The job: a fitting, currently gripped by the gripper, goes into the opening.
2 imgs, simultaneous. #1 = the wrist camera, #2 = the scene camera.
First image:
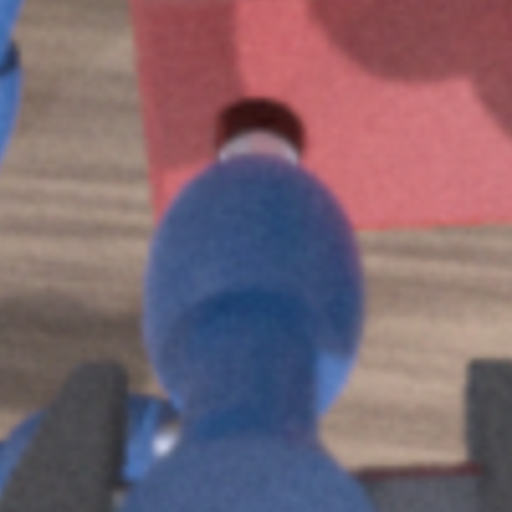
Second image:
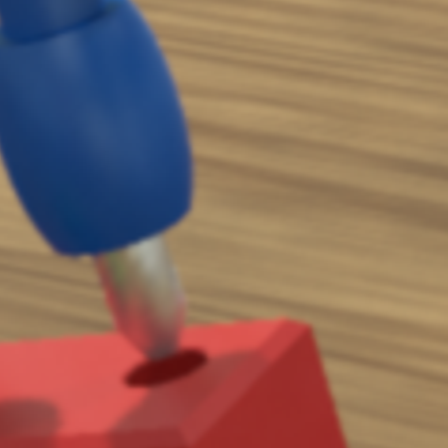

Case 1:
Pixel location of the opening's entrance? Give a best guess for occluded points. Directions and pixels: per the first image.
[259, 140]

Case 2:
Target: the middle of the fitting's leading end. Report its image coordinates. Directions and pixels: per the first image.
[258, 151]

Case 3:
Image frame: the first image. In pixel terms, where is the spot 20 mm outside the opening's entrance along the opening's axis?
[257, 240]

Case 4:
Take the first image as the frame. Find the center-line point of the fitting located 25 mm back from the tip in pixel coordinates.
[254, 279]

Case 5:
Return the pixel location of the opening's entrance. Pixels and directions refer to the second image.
[165, 367]

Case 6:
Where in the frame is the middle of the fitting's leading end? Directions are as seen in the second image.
[162, 351]

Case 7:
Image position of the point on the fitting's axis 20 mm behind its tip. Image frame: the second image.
[108, 185]

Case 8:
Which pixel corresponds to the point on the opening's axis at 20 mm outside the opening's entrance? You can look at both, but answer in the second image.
[112, 201]

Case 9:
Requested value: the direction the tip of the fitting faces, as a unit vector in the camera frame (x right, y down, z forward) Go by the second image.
[0.29, 0.86, 0.42]

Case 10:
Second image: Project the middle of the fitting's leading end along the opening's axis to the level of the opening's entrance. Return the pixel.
[167, 365]

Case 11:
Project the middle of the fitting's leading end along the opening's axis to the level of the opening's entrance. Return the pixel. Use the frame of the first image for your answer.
[258, 142]
